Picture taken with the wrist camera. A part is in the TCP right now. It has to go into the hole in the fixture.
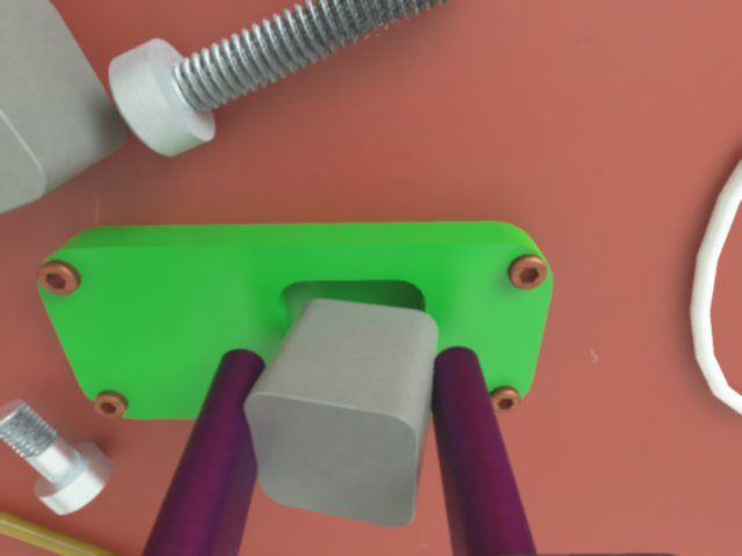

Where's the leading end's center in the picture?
(368, 358)
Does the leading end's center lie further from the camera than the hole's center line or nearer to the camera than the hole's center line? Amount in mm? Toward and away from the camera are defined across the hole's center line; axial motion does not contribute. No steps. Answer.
0.5 mm further
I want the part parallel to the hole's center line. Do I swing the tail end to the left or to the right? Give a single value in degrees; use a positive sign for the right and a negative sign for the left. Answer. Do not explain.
13
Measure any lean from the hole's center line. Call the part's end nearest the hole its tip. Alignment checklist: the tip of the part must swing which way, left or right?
left
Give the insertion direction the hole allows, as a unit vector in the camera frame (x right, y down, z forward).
[0.00, -0.51, 0.86]
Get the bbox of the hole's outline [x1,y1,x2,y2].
[273, 279, 427, 393]
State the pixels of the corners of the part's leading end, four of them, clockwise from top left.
(300, 295), (439, 311), (431, 416), (311, 396)
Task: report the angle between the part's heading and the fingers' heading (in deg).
13
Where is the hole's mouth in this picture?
(352, 340)
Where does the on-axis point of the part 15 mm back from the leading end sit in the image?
(347, 417)
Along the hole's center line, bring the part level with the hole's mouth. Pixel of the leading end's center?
(368, 343)
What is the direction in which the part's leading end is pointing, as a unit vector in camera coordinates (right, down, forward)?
[0.23, -0.50, 0.84]
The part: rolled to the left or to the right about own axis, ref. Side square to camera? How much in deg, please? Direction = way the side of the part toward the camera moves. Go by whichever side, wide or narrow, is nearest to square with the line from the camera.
16 deg left
